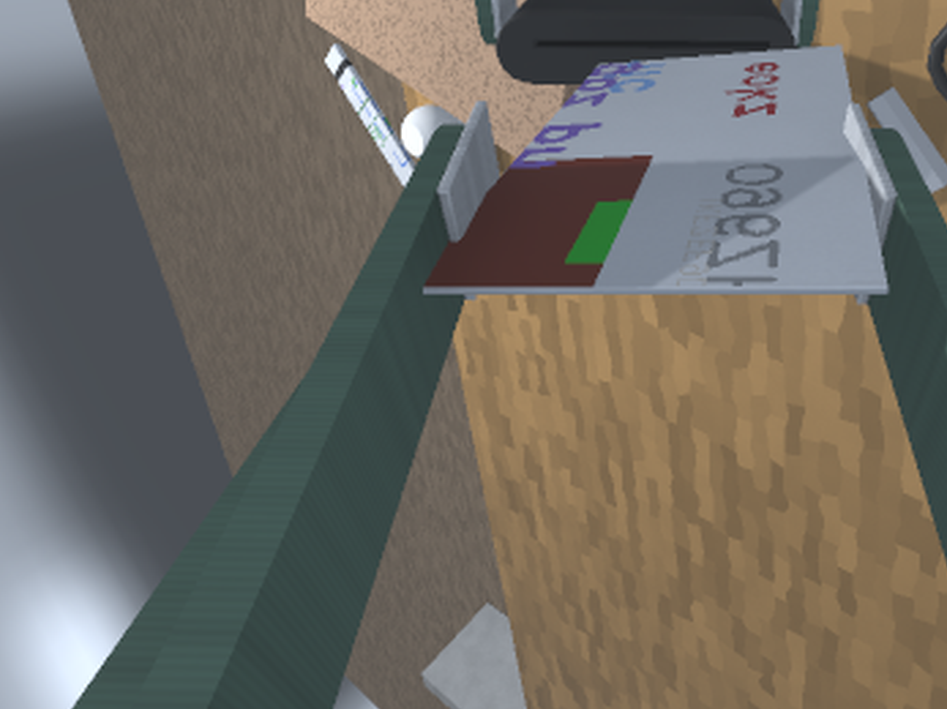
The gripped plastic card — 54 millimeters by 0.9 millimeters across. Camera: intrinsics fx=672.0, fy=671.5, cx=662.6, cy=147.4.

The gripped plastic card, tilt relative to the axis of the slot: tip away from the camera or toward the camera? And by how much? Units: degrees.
1° away
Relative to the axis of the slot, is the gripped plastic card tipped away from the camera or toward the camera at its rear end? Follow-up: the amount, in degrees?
1° toward
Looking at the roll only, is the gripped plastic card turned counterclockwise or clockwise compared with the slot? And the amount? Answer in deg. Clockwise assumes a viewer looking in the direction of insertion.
8° counterclockwise
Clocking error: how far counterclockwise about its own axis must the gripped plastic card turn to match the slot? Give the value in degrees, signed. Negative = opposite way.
-8
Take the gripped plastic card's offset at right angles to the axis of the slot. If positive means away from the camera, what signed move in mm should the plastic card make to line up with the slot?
-1 mm
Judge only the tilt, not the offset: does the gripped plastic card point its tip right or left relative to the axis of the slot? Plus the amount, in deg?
10° right
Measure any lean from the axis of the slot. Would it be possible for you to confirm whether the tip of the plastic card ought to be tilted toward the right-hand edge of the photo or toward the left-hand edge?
It ought to be tilted toward the left-hand edge.
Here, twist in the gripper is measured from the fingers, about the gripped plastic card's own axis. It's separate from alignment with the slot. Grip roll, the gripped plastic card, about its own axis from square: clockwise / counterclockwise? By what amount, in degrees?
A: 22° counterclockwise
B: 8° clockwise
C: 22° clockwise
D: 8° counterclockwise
D
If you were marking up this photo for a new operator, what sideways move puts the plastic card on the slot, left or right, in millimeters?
Left, 14 mm
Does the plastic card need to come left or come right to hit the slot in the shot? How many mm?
Left, 14 mm
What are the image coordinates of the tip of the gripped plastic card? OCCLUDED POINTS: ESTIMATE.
(715, 56)
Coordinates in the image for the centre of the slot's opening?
(652, 44)
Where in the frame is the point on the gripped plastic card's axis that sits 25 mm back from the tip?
(700, 95)
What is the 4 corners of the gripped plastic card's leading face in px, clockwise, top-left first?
(605, 63), (834, 45), (834, 49), (605, 67)
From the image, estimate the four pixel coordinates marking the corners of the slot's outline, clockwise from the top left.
(538, 41), (765, 42), (765, 48), (539, 46)
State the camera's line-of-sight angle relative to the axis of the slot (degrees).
16
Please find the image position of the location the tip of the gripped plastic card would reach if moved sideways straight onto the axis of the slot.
(651, 54)
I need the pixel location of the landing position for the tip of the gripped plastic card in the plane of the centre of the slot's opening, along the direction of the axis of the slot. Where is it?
(713, 46)
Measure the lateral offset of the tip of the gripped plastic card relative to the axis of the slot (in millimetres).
14
